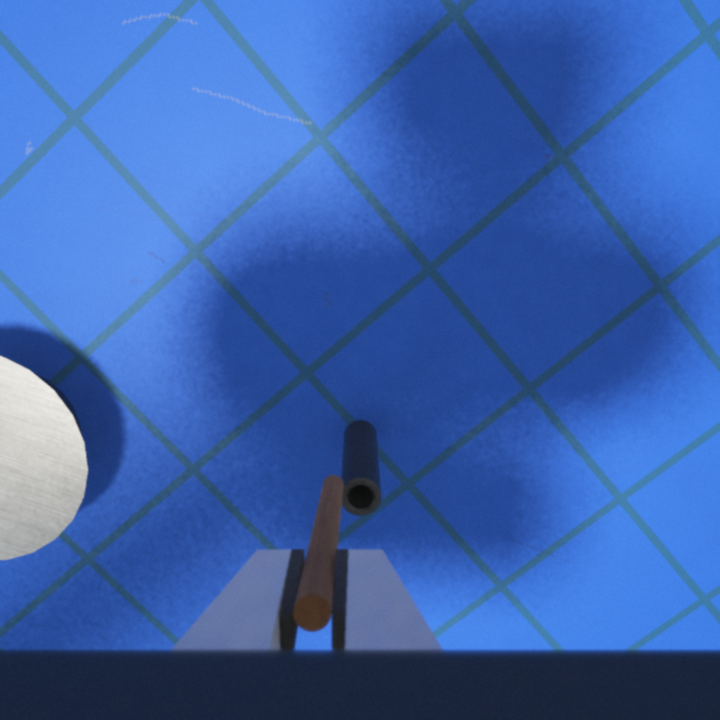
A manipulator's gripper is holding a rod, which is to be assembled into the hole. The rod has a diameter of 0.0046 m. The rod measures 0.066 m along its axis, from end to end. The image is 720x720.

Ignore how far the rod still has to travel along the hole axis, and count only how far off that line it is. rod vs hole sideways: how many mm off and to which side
6.4 mm, left
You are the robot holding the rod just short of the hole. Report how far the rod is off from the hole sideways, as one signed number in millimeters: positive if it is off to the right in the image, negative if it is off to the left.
-6.4 mm
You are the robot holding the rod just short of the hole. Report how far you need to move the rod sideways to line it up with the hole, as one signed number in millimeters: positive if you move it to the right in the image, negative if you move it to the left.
+6.4 mm
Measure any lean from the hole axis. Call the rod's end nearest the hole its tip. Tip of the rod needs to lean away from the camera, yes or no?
No
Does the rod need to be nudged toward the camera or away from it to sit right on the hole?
Away from it
